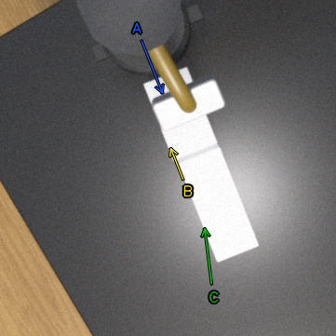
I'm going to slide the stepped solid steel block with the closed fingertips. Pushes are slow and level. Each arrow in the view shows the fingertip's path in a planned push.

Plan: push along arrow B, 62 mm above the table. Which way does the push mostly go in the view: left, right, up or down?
up

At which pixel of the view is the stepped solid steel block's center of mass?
(191, 138)

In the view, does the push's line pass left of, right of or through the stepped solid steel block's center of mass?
Left of it

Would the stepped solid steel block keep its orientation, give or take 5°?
No.
